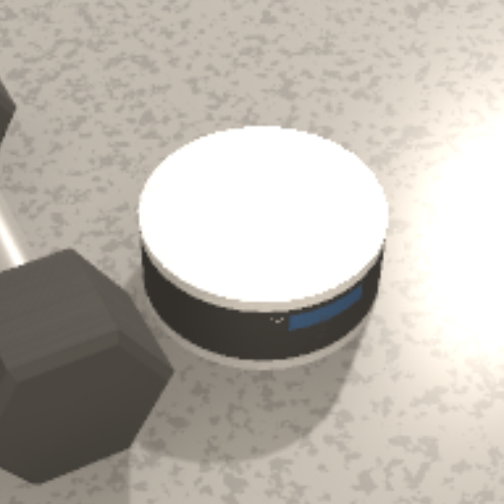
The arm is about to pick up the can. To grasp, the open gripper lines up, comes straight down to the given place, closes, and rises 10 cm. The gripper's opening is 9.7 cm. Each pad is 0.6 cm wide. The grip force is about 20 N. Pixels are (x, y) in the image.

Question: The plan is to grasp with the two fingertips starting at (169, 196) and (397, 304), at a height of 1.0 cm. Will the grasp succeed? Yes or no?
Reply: Yes
